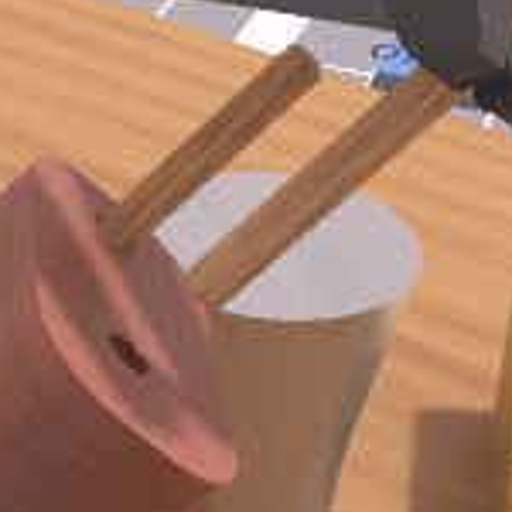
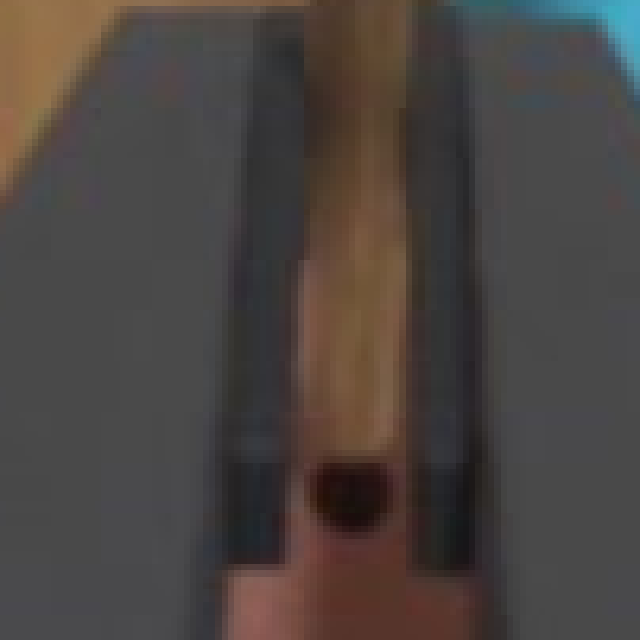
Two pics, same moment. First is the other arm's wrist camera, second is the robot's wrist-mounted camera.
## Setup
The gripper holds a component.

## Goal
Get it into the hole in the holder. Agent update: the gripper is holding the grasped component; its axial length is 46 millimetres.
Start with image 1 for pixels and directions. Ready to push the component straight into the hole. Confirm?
Yes. It's lined up and straight, so slide it straight in.
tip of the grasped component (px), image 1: (198, 293)
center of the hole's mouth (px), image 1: (129, 352)
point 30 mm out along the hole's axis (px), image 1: (398, 115)
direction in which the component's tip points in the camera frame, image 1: [-0.69, 0.65, 0.30]
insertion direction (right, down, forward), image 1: [-0.69, 0.66, 0.30]
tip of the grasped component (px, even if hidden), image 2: (352, 424)
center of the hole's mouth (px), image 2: (350, 491)
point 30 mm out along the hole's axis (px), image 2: (356, 218)
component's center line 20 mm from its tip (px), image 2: (355, 237)
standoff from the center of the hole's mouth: 8.0 mm
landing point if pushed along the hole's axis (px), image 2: (351, 488)
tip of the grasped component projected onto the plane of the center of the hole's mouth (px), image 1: (130, 353)

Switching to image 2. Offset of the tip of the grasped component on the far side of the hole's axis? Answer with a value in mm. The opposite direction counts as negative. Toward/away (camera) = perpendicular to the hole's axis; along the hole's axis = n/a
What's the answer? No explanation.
0.1
